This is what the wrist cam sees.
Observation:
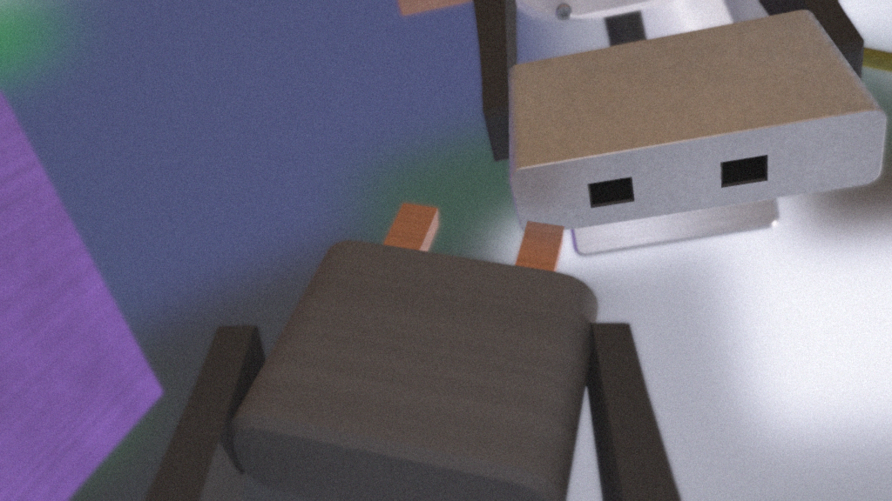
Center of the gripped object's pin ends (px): (482,221)
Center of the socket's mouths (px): (676,182)
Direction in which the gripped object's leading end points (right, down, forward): [0.25, -0.64, 0.73]
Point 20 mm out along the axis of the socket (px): (698,257)
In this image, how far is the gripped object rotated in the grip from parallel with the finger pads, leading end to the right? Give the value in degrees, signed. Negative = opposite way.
+13.3
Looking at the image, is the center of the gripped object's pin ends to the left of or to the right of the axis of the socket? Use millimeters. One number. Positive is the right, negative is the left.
-33
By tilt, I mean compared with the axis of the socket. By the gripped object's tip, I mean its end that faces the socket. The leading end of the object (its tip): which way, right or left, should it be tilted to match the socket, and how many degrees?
Left, 11.8°
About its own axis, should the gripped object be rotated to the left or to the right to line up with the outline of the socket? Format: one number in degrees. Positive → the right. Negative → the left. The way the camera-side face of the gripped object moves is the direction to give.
-12.5
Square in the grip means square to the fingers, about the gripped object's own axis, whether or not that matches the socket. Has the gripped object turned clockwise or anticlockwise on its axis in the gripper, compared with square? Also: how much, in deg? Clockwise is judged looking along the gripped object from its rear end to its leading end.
Clockwise, 0.9°
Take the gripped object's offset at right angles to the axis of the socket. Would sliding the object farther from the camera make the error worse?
Yes
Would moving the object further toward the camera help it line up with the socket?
Yes
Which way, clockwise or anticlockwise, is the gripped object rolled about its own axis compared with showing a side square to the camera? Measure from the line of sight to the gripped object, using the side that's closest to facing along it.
Anticlockwise
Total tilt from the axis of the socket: 11.8°
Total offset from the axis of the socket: 33 mm
